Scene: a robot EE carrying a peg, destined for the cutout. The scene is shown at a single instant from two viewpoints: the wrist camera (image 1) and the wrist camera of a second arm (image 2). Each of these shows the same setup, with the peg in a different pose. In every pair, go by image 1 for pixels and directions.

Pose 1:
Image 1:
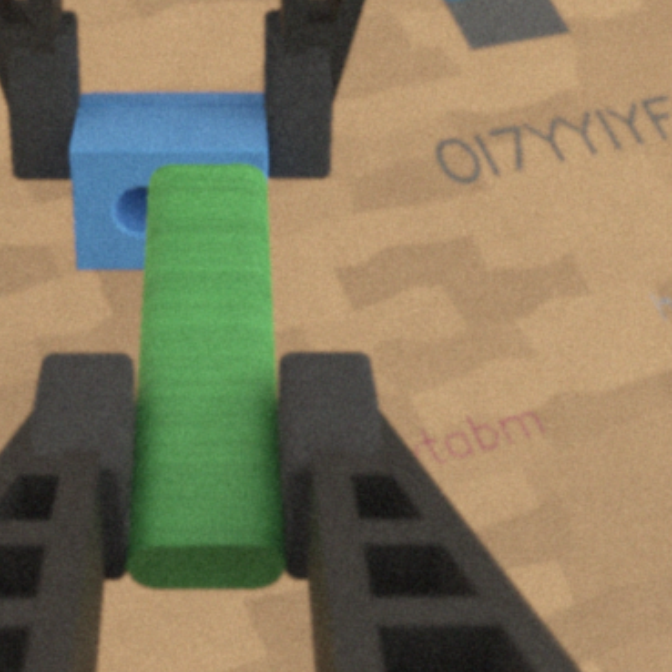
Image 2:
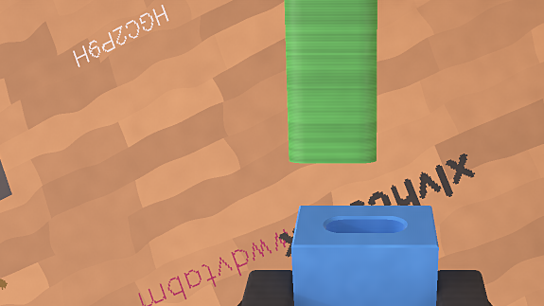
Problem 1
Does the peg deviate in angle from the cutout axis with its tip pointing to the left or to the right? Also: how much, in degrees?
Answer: 0°

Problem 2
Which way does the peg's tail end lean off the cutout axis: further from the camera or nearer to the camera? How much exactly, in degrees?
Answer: further, 11°

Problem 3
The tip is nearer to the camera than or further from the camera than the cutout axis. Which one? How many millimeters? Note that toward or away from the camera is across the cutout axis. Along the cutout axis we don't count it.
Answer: nearer, 11.8 mm

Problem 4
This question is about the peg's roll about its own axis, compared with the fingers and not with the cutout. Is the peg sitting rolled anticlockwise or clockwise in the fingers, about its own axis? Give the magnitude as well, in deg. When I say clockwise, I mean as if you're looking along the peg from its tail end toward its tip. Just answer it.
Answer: 0°

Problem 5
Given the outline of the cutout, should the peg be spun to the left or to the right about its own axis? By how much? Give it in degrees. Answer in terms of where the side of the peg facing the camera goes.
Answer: 0°
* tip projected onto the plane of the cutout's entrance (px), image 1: (208, 134)
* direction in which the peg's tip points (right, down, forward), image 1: [0.00, -0.65, 0.76]
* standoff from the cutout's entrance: 17.6 mm

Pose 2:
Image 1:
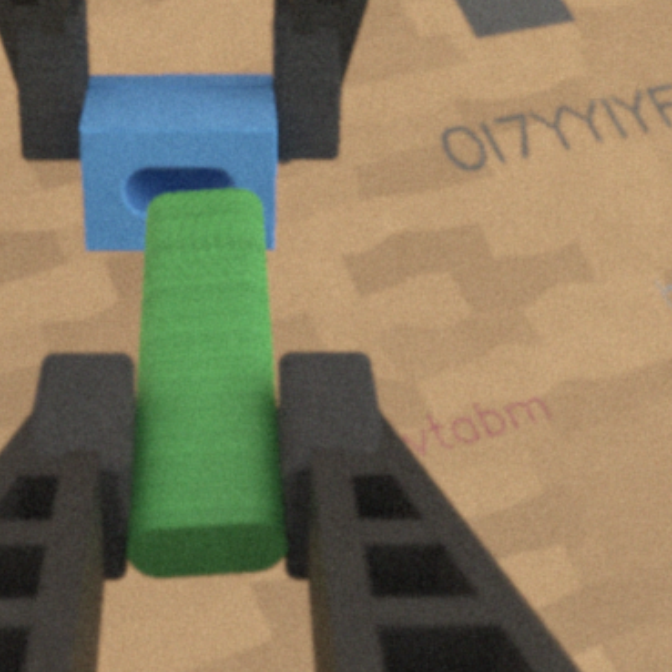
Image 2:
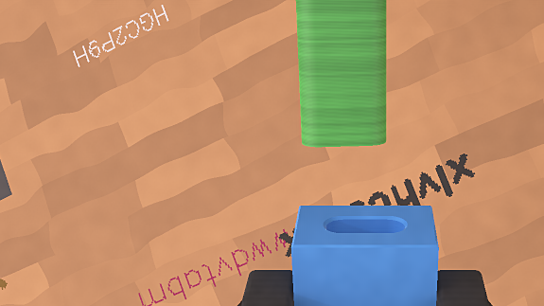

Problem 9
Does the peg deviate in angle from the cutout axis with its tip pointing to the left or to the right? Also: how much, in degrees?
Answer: left, 1°

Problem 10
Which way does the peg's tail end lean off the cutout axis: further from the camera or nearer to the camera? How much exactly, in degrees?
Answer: further, 6°

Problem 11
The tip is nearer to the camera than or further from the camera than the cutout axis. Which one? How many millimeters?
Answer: nearer, 5.3 mm

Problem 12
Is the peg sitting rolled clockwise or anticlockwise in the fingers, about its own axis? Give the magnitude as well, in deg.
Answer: anticlockwise, 4°

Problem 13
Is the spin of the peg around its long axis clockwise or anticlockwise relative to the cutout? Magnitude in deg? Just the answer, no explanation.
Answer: anticlockwise, 4°
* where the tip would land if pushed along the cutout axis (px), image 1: (205, 157)
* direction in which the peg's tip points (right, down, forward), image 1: [-0.01, -0.57, 0.82]
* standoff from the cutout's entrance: 18.7 mm

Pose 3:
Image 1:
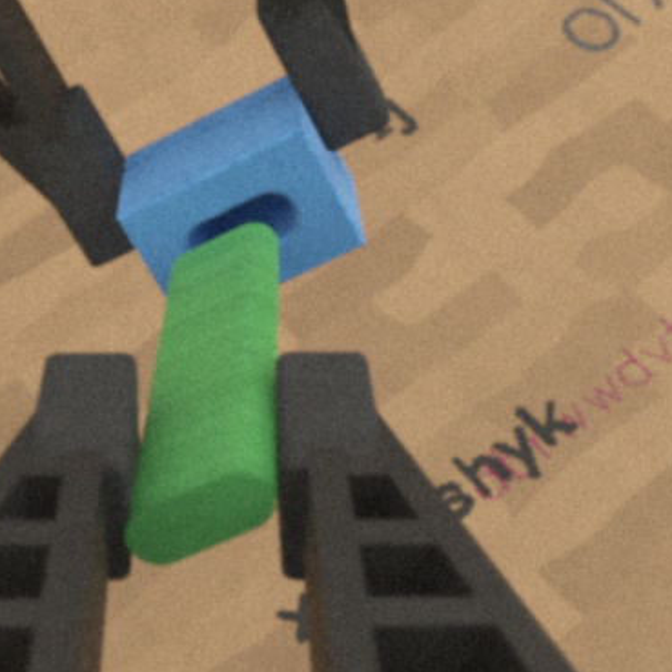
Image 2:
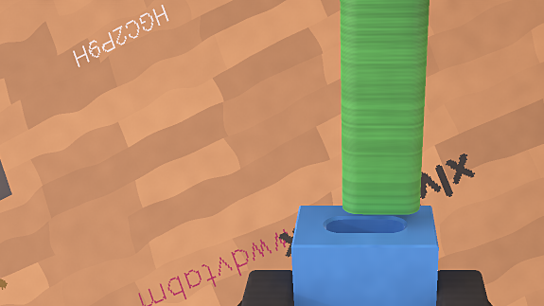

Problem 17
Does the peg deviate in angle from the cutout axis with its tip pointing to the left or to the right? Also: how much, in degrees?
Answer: right, 2°

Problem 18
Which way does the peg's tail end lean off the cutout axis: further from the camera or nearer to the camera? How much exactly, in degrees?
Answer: nearer, 3°

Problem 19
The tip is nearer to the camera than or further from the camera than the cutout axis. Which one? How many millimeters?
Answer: further, 2.4 mm

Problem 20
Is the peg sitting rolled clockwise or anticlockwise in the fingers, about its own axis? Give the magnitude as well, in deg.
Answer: anticlockwise, 27°

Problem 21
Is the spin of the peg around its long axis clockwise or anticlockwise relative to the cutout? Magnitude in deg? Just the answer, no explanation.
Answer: 0°
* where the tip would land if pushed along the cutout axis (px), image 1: (225, 249)
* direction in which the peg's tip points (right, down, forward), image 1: [0.04, -0.42, 0.90]
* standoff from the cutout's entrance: 3.3 mm
